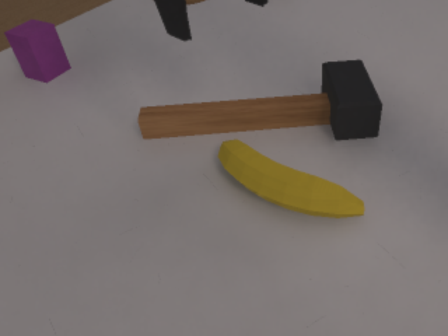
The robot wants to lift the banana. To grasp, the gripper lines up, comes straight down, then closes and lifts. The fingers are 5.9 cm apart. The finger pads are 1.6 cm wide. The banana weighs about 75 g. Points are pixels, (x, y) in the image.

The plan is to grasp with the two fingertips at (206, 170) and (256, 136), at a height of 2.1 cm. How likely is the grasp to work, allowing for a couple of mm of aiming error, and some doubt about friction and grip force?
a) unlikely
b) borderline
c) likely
b
